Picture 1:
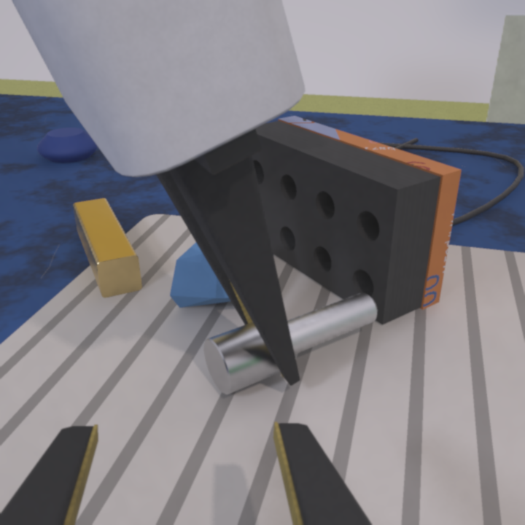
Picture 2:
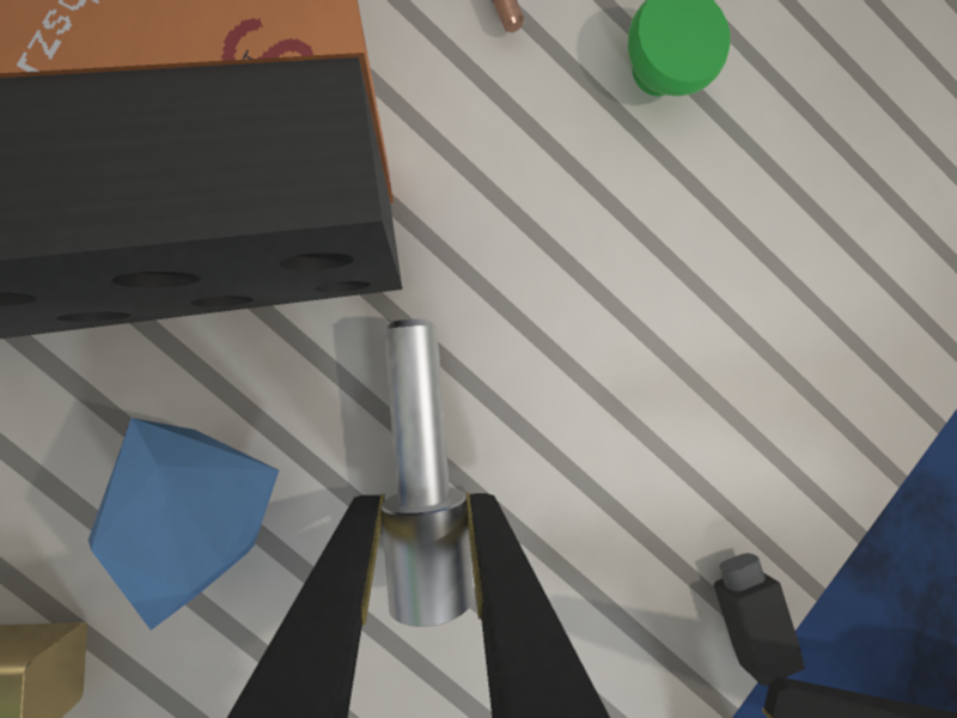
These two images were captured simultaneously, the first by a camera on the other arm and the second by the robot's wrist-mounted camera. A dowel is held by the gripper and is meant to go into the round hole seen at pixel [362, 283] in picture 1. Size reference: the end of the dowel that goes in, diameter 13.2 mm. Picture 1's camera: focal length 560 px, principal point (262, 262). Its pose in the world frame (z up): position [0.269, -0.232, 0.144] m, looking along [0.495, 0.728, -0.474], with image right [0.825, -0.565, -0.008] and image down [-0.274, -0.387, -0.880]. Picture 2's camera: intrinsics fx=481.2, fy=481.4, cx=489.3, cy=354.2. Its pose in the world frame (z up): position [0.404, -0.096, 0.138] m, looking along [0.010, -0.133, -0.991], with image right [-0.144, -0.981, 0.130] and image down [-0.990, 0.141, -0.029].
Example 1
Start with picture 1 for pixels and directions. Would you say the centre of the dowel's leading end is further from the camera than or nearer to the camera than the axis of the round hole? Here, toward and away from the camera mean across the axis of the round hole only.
Nearer

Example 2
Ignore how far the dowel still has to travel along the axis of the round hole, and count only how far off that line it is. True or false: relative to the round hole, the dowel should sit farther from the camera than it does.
True

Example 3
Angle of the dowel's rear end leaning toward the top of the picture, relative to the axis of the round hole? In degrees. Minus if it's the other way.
+1

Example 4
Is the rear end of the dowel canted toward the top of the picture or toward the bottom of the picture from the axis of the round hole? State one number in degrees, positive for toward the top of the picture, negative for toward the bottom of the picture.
+1

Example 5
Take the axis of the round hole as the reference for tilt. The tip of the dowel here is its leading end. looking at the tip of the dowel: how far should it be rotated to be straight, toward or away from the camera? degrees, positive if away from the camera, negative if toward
+4°

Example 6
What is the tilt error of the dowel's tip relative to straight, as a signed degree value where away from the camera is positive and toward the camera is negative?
-4°

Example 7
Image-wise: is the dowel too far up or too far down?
Too far down

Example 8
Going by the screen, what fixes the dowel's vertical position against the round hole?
Bring it higher

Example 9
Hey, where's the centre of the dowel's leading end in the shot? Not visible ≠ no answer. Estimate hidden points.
(369, 306)

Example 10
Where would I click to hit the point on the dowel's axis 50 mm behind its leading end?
(268, 346)

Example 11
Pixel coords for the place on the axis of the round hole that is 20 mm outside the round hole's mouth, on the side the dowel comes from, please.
(328, 297)

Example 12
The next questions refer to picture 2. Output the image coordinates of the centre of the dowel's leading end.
(410, 320)

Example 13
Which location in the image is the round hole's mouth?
(343, 287)

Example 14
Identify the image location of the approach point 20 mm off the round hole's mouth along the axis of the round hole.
(354, 366)

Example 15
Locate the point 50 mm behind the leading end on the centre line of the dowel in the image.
(425, 517)

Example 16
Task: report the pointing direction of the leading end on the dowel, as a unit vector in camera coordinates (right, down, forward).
[-0.07, -1.00, -0.01]

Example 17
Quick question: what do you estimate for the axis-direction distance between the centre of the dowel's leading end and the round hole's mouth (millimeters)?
10.4 mm

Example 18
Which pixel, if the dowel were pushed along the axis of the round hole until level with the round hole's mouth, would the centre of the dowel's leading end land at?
(404, 279)

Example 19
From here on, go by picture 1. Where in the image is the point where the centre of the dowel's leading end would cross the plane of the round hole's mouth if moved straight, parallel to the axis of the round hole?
(387, 298)
